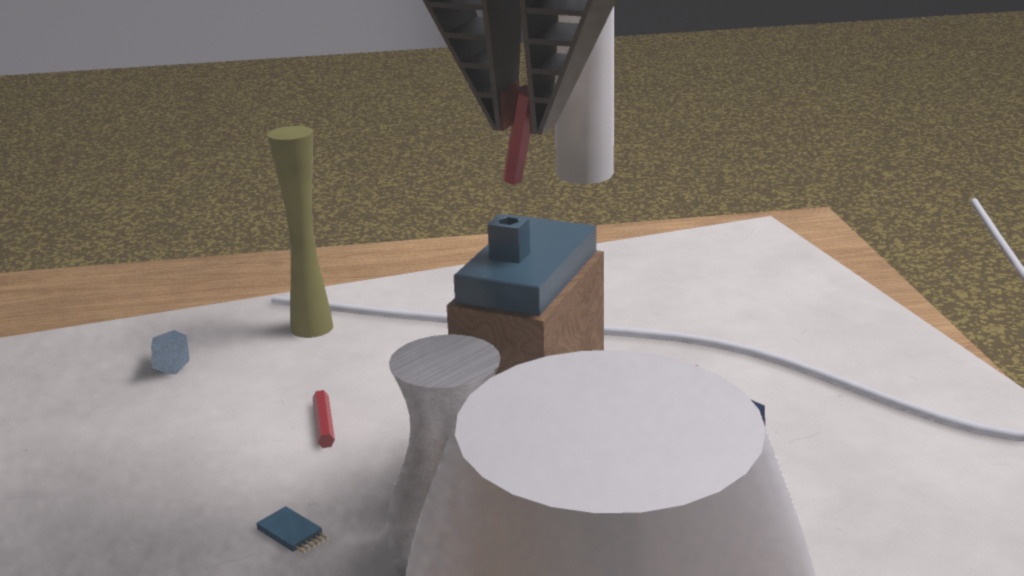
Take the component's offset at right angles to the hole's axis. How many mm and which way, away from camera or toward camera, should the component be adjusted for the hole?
5 mm toward the camera.
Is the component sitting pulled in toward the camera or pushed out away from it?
Pushed out away from the camera, 5 mm.
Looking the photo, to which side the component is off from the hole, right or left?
Right
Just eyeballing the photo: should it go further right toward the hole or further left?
It should go further left.
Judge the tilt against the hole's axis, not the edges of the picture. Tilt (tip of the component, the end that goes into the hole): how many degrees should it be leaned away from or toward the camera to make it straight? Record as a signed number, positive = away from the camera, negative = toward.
-20°
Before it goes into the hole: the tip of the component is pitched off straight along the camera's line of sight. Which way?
Away from the lens
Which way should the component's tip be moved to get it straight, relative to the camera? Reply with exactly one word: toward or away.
toward
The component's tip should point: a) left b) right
b
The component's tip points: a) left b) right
a
